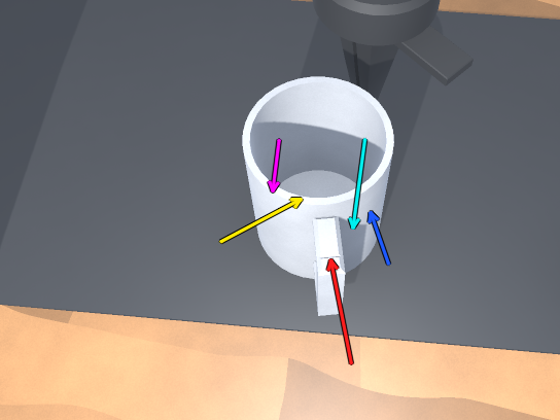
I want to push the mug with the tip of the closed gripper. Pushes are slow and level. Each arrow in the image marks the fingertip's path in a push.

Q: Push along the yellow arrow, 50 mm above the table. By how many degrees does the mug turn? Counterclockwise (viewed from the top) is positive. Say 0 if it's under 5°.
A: 0
